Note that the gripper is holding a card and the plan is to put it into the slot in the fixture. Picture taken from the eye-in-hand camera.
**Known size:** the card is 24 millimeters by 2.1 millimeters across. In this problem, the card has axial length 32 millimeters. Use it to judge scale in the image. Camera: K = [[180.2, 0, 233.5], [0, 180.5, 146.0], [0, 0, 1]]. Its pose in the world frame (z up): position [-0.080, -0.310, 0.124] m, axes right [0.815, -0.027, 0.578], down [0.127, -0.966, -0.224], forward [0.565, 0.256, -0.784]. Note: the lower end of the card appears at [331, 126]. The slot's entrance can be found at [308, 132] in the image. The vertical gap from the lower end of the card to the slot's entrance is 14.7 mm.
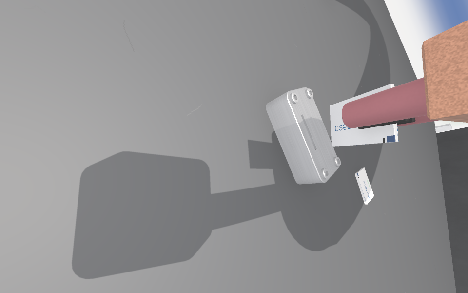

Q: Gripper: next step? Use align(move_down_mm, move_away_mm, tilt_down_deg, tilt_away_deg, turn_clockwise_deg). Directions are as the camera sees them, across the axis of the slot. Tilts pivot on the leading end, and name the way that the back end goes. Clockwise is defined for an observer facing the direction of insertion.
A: align(-0.7, 0.6, -4, 21, -22)

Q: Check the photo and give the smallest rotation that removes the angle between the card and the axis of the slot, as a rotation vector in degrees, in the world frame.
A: [-11, 18, 0]

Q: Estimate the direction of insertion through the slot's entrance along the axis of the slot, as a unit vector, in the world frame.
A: [0.00, 0.00, -1.00]
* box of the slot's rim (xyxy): [300, 114, 316, 150]
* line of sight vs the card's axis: 46°
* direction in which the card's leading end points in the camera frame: [-0.29, 0.07, 0.95]
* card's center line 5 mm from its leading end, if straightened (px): [340, 123]
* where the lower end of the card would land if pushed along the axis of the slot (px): [308, 133]
